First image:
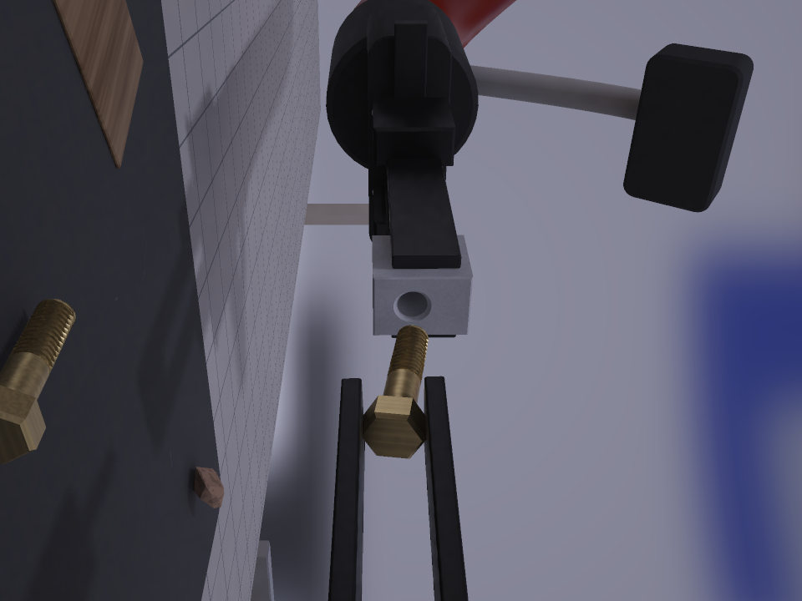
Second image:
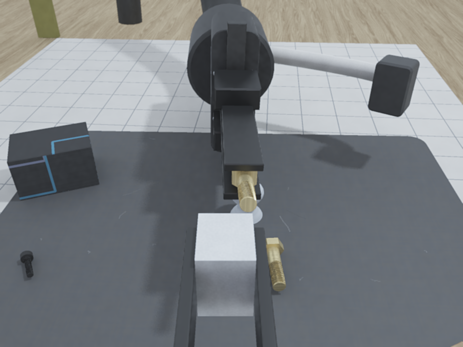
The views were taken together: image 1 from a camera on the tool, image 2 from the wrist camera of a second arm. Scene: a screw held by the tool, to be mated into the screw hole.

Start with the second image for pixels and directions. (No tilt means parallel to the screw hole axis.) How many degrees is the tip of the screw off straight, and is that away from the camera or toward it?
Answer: 10.0°, toward the camera
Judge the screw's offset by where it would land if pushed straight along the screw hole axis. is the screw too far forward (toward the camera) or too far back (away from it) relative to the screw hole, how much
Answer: too far back, 2.0 mm
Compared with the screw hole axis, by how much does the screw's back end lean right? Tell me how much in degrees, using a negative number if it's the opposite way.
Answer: -1.4
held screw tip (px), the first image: (412, 337)
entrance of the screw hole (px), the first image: (412, 306)
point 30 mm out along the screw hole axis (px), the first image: (418, 373)
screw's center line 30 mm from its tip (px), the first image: (395, 421)
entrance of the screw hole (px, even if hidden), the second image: (226, 245)
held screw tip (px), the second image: (248, 204)
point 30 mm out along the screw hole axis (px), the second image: (226, 199)
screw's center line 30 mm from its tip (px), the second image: (244, 177)
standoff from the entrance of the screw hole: 27.8 mm
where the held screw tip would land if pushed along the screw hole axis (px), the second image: (251, 248)
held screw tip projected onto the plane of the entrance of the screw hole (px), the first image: (407, 277)
